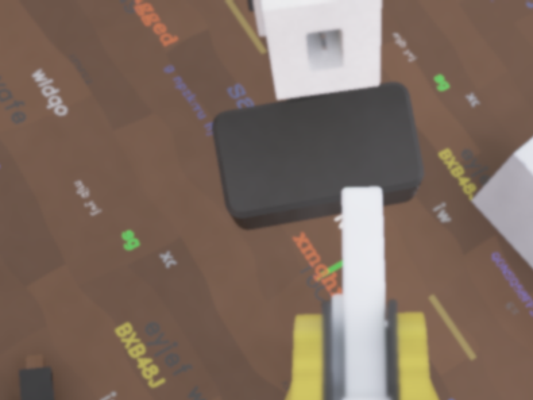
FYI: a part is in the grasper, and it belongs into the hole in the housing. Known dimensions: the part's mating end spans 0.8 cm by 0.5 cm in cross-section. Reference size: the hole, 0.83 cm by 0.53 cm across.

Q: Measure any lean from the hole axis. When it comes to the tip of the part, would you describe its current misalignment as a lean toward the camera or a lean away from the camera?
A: Toward

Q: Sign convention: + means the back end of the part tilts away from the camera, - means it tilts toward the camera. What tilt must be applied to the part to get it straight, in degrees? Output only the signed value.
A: -2

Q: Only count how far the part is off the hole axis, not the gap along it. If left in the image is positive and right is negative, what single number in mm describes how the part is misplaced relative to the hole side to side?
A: -1.4 mm

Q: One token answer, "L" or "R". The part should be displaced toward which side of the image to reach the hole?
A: L

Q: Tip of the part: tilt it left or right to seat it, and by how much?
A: Left by 8°
